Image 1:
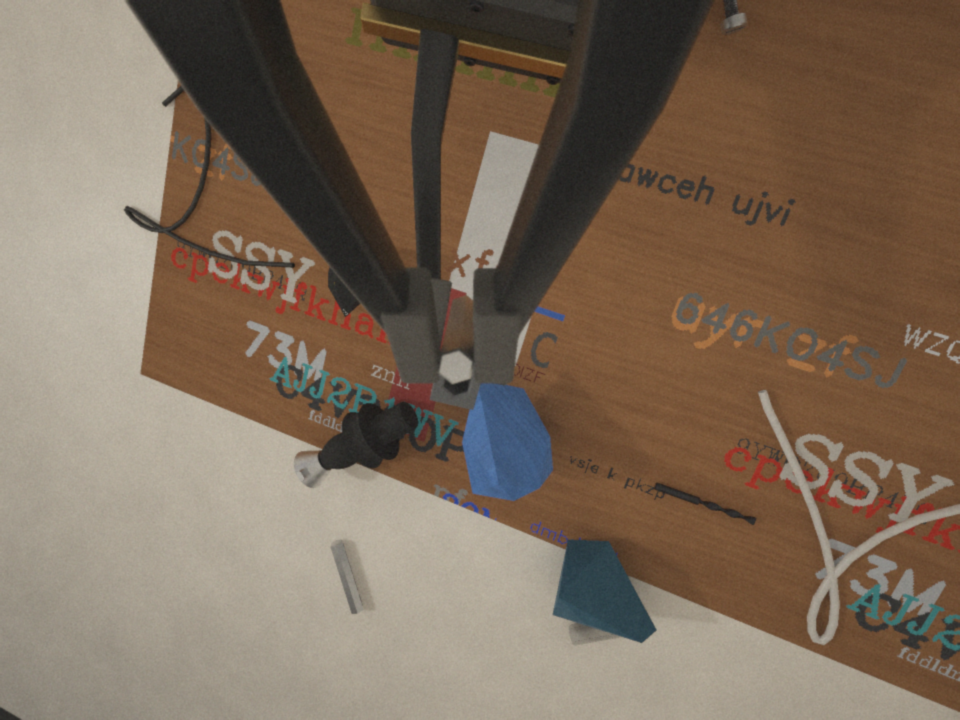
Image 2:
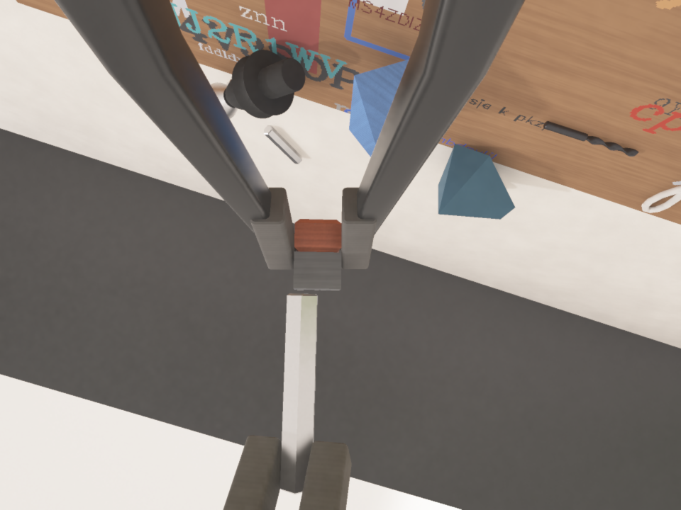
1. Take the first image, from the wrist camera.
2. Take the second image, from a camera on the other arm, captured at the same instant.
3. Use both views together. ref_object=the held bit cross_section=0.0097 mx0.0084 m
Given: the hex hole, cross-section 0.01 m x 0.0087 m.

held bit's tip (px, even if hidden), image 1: [464, 308]
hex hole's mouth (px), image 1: [457, 383]
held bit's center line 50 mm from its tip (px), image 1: [456, 363]
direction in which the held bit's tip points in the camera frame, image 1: [0.01, -0.35, 0.94]
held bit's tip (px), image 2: [302, 293]
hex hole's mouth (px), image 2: [317, 290]
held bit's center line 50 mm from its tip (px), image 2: [296, 477]
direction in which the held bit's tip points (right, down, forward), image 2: [0.02, -1.00, 0.09]
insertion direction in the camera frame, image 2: [0.01, -1.00, 0.10]
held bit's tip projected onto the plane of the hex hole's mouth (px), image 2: [302, 289]
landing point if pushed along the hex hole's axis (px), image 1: [464, 307]
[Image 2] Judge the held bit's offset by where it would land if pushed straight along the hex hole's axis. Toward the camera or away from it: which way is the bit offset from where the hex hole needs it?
Toward
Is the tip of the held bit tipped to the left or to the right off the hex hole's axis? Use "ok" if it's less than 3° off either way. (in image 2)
ok
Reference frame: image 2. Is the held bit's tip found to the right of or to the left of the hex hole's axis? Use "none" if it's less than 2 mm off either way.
left
